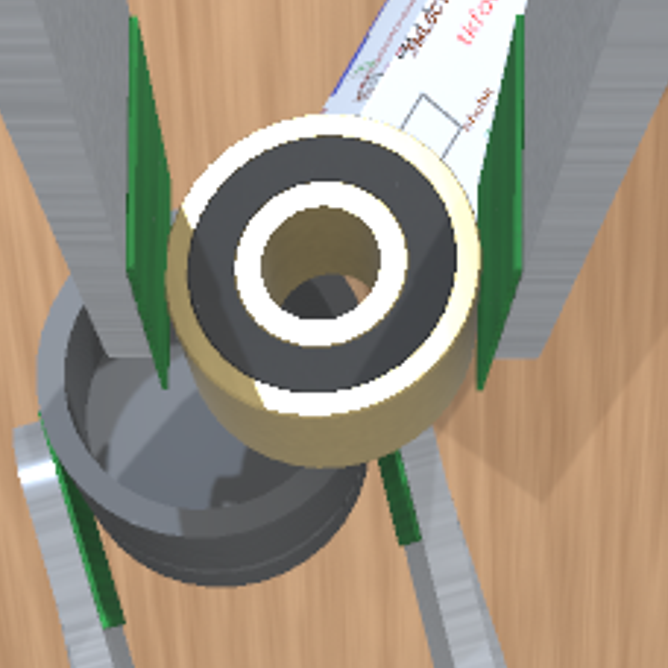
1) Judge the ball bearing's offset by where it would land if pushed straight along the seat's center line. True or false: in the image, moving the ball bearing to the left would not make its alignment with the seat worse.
True
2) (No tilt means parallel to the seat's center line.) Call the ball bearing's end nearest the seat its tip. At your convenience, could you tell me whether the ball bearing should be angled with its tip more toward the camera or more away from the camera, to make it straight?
Away
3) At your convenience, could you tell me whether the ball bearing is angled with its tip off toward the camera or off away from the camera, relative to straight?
Toward
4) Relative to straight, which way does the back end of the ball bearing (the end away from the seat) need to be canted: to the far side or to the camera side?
Camera side
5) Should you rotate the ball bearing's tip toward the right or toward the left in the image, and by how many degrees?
Toward the left, 3°
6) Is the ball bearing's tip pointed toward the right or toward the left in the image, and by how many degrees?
Toward the right, 3°
